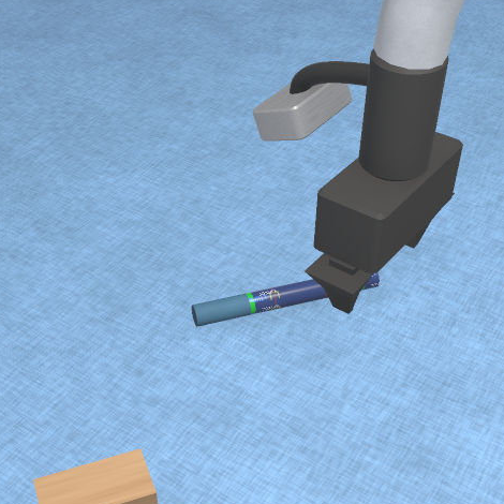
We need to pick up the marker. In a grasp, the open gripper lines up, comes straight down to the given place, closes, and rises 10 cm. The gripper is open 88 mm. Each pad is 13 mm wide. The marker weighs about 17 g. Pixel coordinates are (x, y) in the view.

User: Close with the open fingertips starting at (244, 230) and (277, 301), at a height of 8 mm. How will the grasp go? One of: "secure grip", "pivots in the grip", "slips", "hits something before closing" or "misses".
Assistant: hits something before closing
